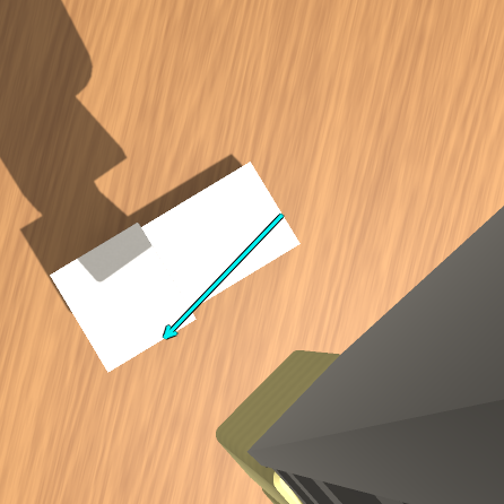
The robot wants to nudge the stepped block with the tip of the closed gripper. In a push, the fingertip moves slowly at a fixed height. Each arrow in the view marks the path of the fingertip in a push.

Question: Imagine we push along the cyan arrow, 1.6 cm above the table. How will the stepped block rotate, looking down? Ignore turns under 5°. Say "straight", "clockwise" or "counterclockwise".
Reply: clockwise
